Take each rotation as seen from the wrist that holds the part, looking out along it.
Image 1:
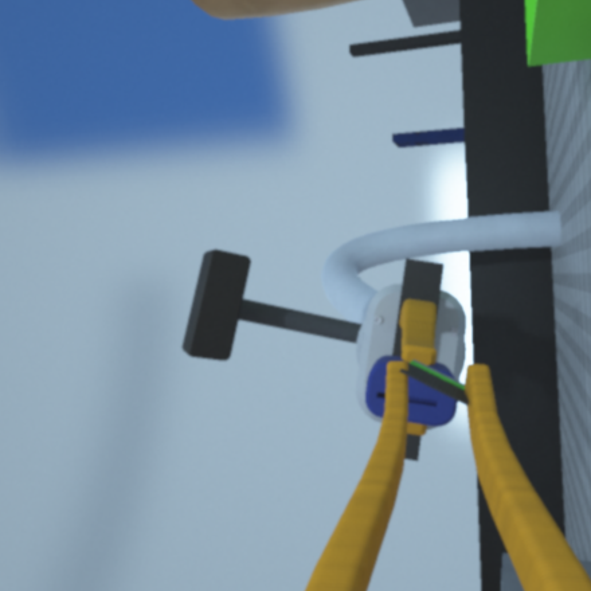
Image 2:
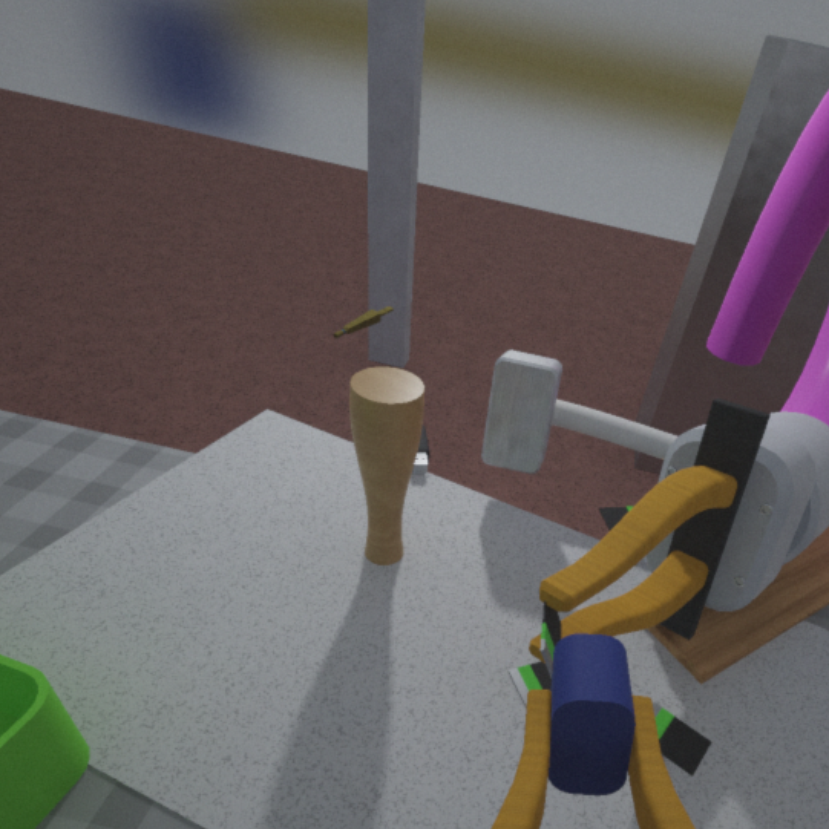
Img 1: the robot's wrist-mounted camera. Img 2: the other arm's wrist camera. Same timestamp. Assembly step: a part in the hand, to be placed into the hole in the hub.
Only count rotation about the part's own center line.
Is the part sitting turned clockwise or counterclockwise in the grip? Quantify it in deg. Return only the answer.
Clockwise, 23 degrees
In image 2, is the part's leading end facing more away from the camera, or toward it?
Toward
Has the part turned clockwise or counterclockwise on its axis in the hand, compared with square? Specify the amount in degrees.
Clockwise, 23 degrees
